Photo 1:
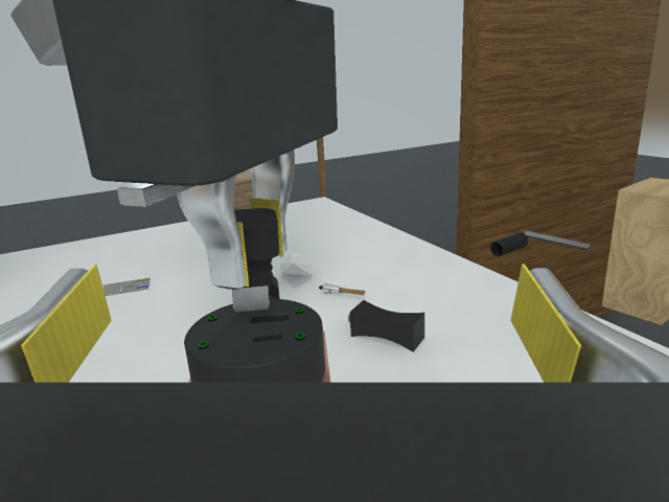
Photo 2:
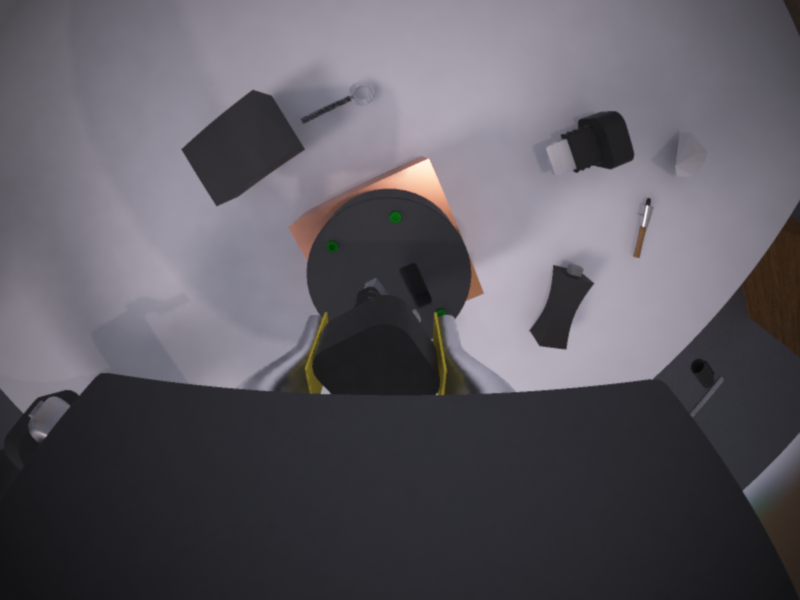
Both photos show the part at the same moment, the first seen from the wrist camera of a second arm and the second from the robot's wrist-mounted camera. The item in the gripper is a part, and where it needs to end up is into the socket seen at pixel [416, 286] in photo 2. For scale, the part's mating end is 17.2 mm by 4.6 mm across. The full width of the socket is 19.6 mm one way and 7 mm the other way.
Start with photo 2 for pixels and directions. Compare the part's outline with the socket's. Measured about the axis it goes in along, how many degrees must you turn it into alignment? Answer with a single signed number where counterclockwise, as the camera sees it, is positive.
-6 degrees

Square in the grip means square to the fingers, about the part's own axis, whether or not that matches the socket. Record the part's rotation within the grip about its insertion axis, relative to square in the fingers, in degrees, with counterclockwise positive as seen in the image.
+31°

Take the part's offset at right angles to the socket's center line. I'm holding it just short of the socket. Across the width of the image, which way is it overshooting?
To the left.

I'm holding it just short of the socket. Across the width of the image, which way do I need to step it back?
To the right.

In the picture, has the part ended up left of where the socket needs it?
Yes

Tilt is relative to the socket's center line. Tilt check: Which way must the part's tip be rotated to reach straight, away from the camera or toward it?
The tip must be rotated 3° away from the camera.

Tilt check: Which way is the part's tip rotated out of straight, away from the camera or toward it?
The tip is rotated 3° toward the camera.

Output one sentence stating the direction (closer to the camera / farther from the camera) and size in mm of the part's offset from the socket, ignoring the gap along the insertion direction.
The part is 2.1 mm closer to the camera.

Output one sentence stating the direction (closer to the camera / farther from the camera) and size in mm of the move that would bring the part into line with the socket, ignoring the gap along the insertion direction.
Move it 2.1 mm farther from the camera.

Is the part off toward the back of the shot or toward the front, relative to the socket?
Toward the front
